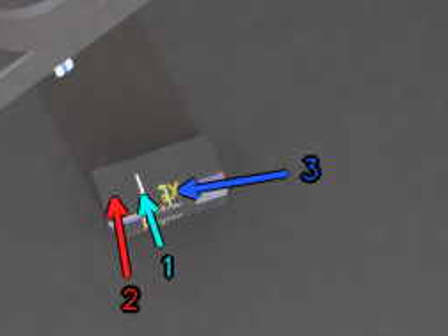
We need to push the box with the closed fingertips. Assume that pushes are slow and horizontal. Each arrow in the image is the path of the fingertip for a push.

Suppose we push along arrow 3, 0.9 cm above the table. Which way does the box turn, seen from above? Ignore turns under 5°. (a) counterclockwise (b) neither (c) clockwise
b

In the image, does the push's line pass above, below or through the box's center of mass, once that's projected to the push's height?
Through it

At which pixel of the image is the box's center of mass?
(161, 188)

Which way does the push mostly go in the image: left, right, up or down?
left

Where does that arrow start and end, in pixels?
From (285, 173) to (181, 191)
